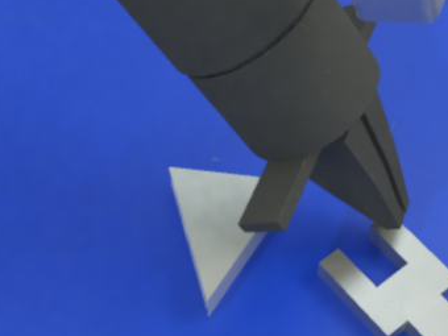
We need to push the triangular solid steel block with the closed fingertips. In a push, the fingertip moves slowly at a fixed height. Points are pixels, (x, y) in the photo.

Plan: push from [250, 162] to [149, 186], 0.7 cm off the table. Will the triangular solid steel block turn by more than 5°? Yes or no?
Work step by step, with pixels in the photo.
In the photo, it goes mostly left.
The center of mass is at [223, 222].
The push's line passes above the center of mass.
Pushing left, above the center of mass, turns it counterclockwise.
Answer: Yes
